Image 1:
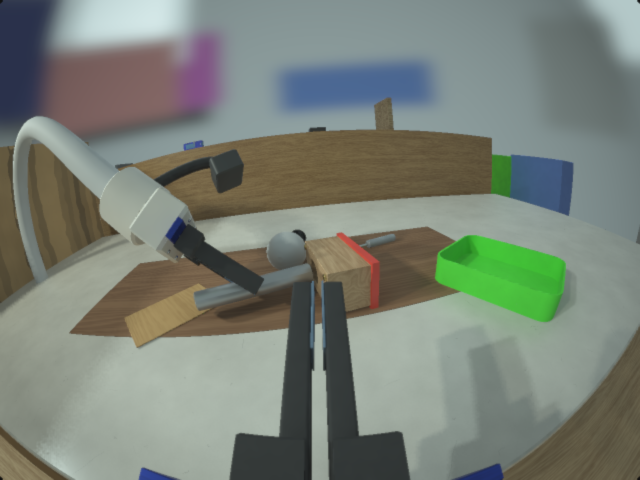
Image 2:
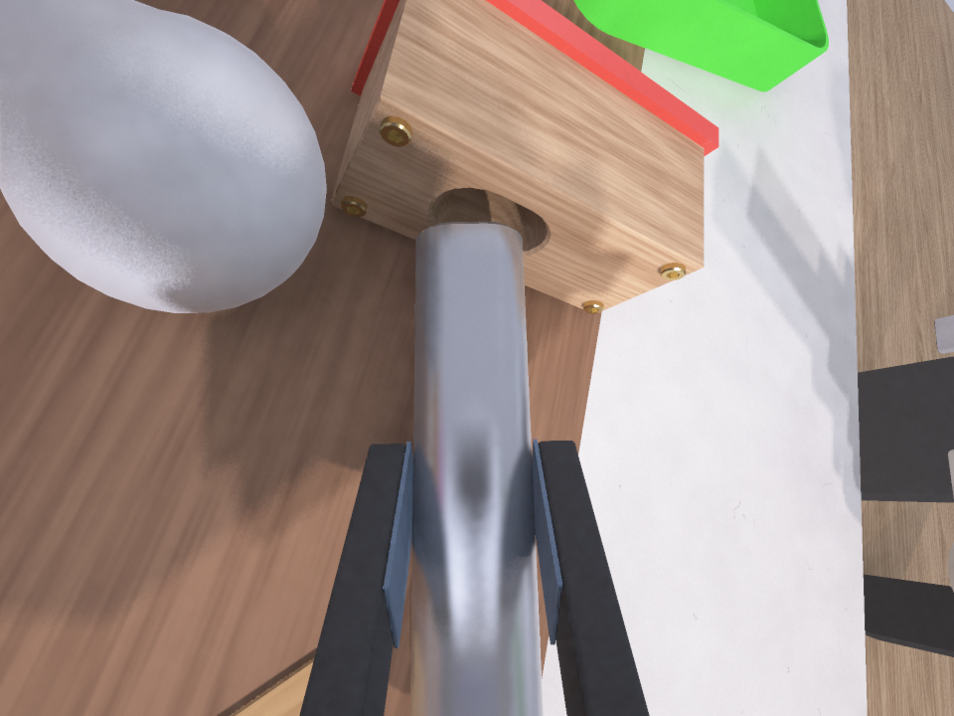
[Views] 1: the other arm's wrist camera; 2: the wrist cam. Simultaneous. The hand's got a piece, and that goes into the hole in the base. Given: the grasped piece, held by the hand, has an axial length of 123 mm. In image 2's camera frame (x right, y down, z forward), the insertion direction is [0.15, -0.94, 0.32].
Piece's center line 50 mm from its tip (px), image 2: x=472, y=434
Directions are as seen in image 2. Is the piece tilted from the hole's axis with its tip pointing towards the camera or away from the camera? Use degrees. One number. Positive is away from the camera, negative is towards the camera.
-4
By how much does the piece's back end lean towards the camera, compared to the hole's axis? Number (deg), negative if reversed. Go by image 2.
-4
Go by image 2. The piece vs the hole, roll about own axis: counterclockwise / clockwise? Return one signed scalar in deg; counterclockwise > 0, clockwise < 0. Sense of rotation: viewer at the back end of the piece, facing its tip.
29
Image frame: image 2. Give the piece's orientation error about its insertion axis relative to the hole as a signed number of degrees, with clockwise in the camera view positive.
-29°
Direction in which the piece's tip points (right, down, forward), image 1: [0.90, -0.21, 0.39]
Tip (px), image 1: x=309, y=272
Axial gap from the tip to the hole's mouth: 5 mm
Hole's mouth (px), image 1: x=314, y=271
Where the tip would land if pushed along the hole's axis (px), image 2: x=471, y=223
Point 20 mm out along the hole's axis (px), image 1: x=295, y=274
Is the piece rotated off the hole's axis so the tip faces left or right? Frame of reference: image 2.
Left
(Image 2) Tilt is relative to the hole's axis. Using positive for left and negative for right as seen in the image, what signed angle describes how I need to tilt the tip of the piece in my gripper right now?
-10°
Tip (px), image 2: x=469, y=238
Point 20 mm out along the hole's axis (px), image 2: x=478, y=295
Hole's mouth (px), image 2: x=489, y=226
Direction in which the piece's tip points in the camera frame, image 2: [-0.02, -0.97, 0.24]
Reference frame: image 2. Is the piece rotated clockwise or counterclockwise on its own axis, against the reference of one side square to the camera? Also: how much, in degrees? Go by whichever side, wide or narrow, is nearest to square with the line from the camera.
Counterclockwise, 1°
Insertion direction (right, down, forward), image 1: [0.96, -0.16, 0.22]
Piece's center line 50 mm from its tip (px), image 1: x=264, y=284
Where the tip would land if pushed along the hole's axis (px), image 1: x=313, y=271
